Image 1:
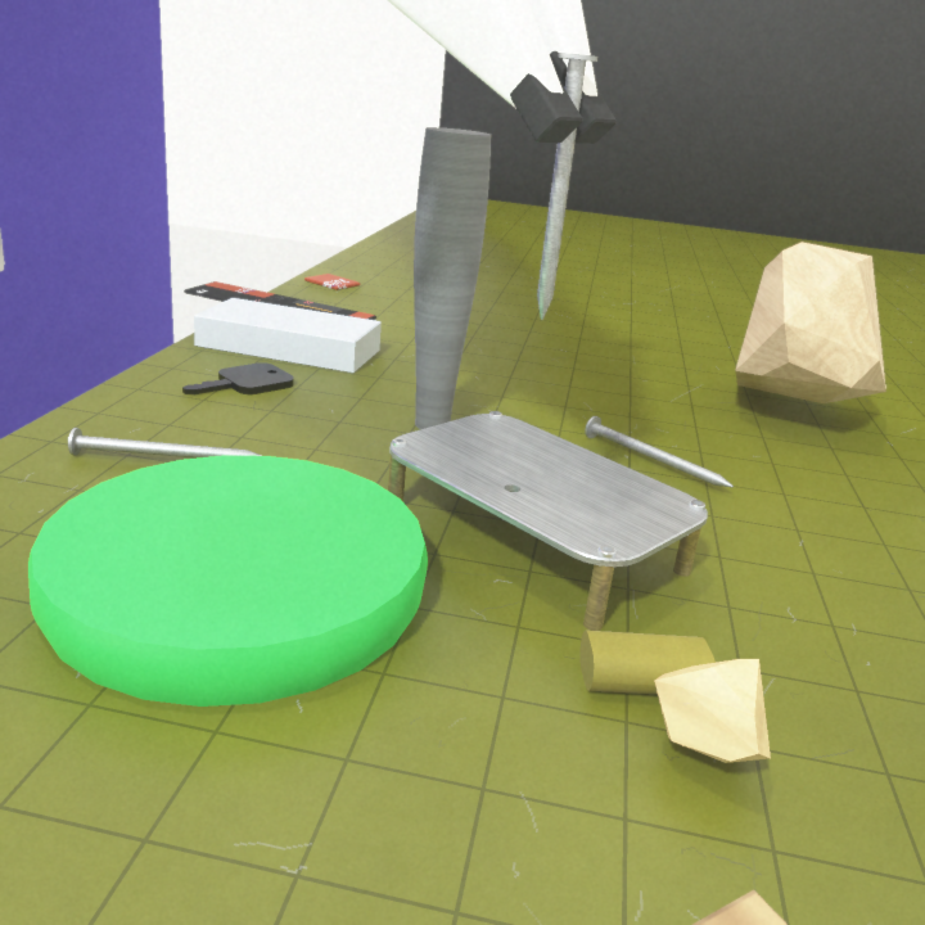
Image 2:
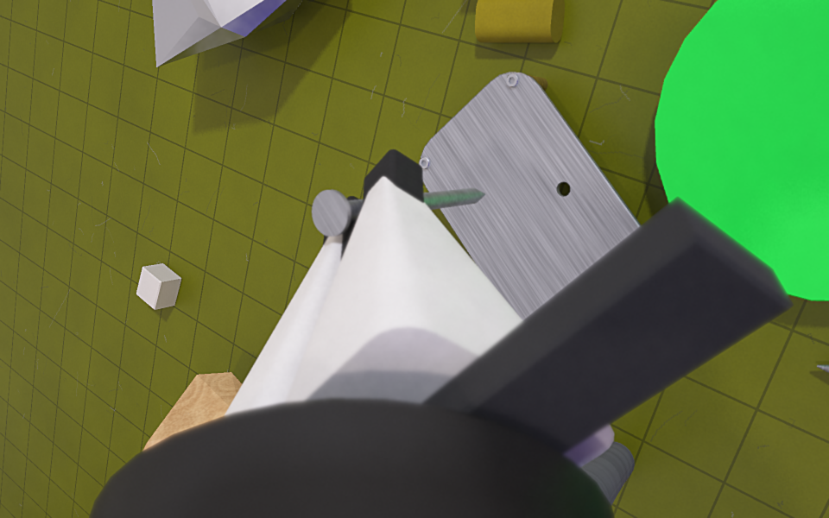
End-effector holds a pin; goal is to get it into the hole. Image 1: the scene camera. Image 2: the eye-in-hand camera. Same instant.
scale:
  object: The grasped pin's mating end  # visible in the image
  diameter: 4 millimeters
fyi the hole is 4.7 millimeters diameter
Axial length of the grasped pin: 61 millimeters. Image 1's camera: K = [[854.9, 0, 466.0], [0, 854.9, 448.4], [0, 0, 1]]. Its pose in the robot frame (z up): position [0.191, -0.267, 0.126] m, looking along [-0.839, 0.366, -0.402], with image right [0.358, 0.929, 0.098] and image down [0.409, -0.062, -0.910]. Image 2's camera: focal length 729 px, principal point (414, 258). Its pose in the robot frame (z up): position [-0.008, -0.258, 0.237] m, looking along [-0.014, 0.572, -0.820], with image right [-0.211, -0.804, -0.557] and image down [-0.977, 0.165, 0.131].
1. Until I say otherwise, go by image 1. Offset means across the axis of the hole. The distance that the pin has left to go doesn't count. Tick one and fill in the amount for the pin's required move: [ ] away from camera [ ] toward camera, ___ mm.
Away from camera, 1 mm
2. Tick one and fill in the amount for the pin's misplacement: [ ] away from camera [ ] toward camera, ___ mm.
Toward camera, 1 mm
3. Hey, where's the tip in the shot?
(541, 319)
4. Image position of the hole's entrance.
(512, 488)
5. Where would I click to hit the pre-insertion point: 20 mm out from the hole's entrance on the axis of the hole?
(521, 422)
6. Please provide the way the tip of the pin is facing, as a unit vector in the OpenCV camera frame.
[-0.10, 0.91, 0.40]
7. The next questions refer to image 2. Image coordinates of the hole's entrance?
(563, 189)
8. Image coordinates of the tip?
(484, 194)
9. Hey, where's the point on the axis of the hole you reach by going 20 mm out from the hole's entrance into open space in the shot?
(536, 192)
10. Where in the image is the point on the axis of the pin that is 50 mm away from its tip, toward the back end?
(366, 208)
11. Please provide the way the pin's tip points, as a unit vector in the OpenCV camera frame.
[0.56, -0.13, 0.82]
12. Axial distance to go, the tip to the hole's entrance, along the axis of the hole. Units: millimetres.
49 mm
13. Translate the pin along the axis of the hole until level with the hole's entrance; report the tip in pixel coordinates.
(559, 185)
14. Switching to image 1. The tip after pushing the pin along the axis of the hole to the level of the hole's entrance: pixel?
(518, 490)
